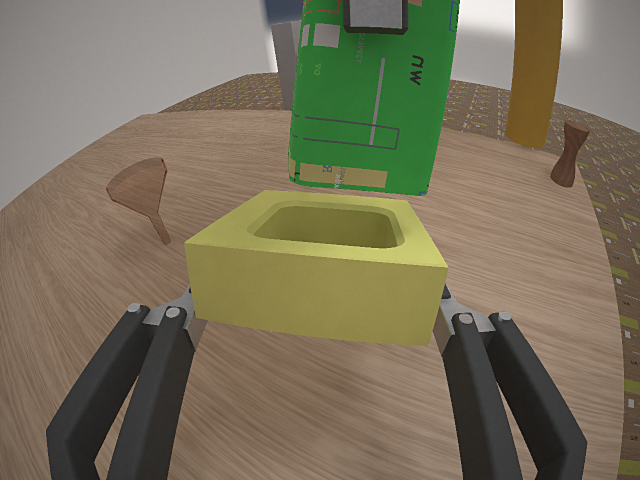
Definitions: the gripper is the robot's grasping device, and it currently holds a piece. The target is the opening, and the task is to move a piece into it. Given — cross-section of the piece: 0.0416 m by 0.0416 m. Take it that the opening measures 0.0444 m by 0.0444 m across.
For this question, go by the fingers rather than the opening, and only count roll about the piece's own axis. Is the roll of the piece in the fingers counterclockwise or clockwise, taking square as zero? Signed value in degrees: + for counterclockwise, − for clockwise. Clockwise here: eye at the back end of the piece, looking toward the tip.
+14.6
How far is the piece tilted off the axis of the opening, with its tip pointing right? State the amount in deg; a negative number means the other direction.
-4.4
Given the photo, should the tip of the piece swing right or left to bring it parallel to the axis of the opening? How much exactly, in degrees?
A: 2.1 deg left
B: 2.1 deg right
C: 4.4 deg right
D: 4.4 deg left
C
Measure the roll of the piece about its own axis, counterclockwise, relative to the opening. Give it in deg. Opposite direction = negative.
+14.6
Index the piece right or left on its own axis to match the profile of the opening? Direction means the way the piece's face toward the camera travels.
left
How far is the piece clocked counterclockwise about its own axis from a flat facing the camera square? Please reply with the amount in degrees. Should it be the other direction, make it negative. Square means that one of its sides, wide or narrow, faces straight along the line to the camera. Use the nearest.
+14.0
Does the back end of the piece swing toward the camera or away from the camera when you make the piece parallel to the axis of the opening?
away
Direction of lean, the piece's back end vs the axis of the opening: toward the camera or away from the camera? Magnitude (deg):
toward, 7.5 deg
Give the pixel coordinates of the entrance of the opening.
[329, 218]
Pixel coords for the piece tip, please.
[351, 170]
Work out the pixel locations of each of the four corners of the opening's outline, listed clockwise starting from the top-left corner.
[245, 234], [283, 200], [388, 208], [401, 247]
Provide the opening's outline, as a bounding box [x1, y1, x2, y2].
[245, 200, 401, 247]
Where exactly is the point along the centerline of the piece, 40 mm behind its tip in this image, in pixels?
[367, 50]
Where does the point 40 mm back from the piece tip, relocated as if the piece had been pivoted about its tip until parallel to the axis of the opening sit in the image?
[357, 52]
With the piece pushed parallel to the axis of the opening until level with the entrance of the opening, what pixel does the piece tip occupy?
[347, 219]
